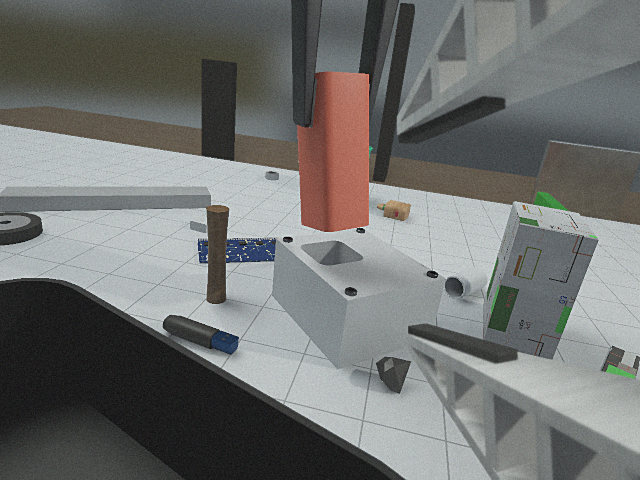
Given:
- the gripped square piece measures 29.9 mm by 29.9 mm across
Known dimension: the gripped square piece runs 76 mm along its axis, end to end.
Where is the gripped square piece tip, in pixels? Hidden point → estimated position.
(334, 224)
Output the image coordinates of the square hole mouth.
(331, 252)
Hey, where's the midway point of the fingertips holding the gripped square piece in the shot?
(331, 126)
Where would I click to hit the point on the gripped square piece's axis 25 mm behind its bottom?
(333, 178)
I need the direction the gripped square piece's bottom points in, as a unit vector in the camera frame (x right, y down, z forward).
[0.03, 0.97, 0.24]
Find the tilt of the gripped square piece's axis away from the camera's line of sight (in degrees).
78
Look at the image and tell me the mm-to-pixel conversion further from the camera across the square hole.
0.7
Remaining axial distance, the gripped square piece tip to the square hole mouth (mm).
24.4 mm
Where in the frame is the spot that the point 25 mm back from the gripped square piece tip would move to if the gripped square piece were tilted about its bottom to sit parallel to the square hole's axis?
(340, 180)
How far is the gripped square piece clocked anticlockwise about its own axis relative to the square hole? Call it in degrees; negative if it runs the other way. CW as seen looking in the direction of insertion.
+1
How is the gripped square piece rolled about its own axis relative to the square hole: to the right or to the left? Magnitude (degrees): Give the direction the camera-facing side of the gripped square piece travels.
1° right
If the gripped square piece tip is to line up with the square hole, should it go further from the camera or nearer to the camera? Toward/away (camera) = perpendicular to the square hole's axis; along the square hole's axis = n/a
Further
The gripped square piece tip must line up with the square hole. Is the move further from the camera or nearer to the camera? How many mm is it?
17.3 mm further
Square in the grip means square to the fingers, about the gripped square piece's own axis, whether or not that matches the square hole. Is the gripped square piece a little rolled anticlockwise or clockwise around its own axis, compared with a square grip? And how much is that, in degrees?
0°
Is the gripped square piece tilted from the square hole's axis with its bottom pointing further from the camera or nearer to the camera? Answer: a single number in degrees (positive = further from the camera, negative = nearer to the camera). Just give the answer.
-8
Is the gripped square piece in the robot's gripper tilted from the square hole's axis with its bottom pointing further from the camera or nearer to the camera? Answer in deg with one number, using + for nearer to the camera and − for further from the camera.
+8
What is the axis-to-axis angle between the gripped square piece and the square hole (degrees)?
11
